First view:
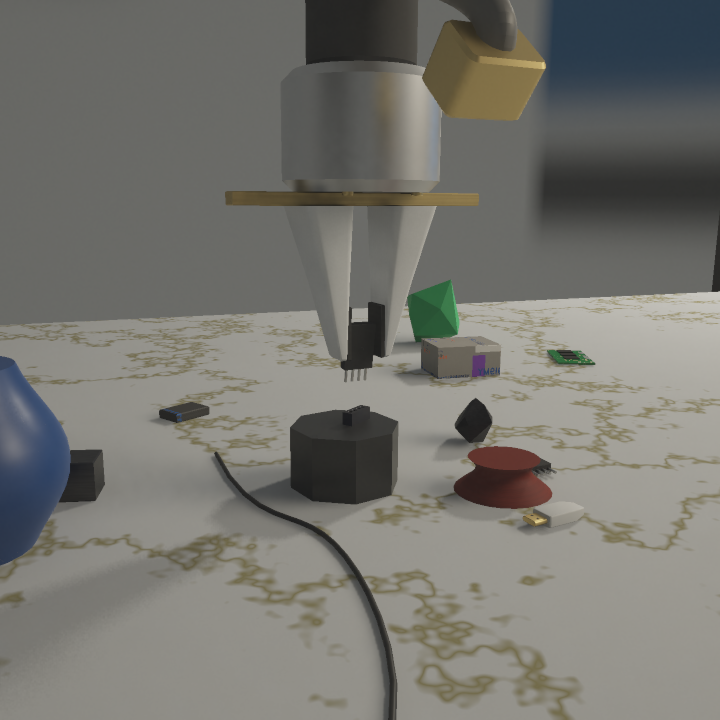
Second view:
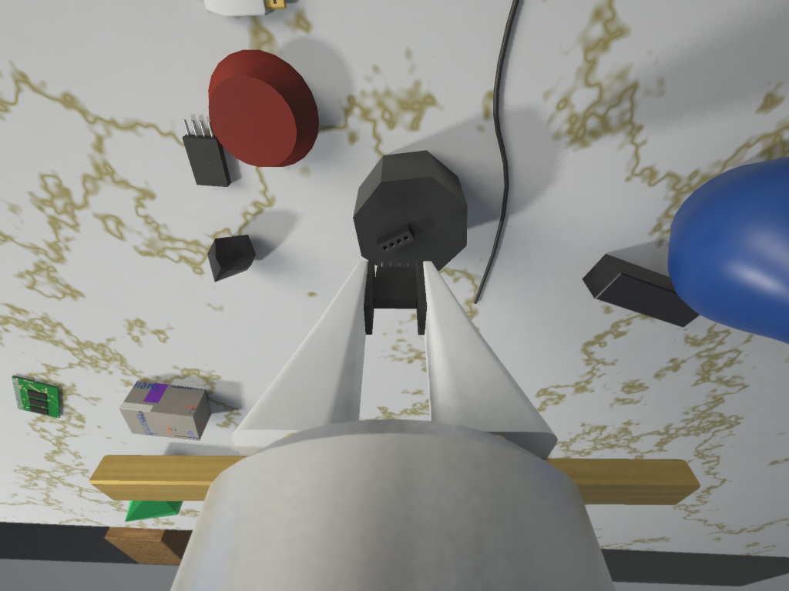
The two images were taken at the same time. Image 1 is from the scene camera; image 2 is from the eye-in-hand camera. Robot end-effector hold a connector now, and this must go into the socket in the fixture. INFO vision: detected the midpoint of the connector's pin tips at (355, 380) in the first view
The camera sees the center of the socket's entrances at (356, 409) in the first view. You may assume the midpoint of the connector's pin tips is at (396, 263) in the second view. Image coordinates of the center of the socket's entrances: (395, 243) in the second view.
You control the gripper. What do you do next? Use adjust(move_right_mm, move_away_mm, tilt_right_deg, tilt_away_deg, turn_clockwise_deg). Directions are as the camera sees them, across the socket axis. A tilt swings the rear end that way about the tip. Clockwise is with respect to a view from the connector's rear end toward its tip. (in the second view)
adjust(-0.3, -0.7, 1, 8, -30)
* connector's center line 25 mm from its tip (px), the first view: (359, 331)
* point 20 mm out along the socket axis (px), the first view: (356, 369)
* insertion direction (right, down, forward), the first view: [-0.01, 0.98, 0.21]
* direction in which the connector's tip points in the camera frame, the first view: [-0.08, 0.95, 0.32]
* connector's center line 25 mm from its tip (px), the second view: (395, 297)
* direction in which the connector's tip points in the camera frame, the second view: [0.02, -0.55, 0.84]
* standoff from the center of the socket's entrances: 14 mm
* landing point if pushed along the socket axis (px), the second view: (396, 244)
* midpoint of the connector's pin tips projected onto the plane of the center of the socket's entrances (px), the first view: (355, 409)
